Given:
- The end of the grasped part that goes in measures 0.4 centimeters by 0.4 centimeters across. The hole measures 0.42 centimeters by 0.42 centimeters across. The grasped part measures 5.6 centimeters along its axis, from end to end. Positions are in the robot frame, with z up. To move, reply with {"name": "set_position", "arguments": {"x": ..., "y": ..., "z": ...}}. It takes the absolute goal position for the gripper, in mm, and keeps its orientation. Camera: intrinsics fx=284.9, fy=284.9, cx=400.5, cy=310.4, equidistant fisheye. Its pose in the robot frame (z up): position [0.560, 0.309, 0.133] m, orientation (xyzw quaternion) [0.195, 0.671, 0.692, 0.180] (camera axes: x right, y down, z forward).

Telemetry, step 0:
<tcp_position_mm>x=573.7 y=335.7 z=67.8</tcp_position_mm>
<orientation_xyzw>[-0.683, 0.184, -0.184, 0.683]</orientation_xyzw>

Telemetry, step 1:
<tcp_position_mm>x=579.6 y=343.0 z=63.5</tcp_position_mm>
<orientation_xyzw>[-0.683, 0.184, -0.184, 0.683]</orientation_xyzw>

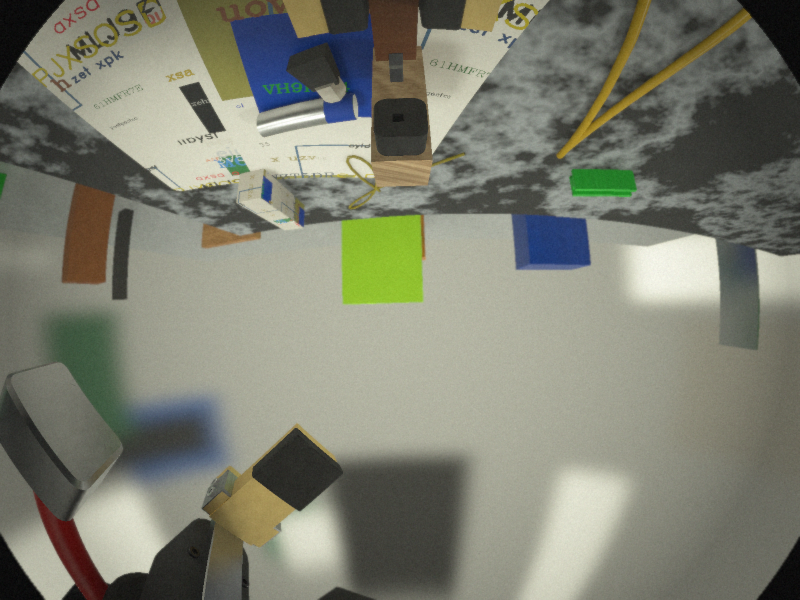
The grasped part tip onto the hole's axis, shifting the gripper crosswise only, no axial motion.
{"name": "set_position", "arguments": {"x": 579.6, "y": 343.0, "z": 63.5}}

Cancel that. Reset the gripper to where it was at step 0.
{"name": "set_position", "arguments": {"x": 573.7, "y": 335.7, "z": 67.8}}
